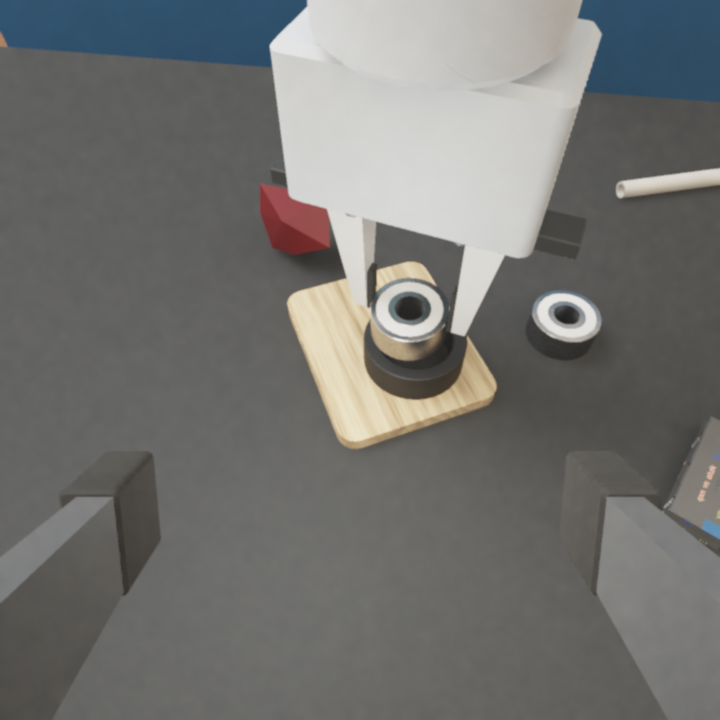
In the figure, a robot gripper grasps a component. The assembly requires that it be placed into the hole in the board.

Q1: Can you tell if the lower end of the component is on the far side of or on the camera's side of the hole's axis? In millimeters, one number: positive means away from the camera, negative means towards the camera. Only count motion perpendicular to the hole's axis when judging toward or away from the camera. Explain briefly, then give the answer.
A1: Leading end at (408, 328), hole at (415, 337)
Gap along the axis ≈ 8.1 mm
Pushed straight in, it lands at (407, 340)
Its miss has a component of 4.4 px towards the camera
Scale that way ≈ 1.9 px/mm
Offset = 4.4 / 1.9 = 2.3 mm
=> -2.3
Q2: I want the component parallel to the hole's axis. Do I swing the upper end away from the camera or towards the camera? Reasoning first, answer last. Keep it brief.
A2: If it were straight, the component would be seen about 40° from end-on
It's seen about 34° from end-on
Its upper end leans 40 - 34 = 6° towards the camera, so its leading end points away from the camera
=> Away
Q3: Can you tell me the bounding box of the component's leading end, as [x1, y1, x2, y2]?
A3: [371, 298, 446, 360]
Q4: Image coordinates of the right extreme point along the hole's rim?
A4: (453, 341)
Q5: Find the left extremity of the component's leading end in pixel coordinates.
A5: (371, 325)
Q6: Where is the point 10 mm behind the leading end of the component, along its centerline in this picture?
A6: (409, 313)
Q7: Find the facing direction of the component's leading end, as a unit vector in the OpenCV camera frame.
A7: [0.05, 0.52, 0.86]
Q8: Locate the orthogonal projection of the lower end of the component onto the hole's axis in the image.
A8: (416, 324)
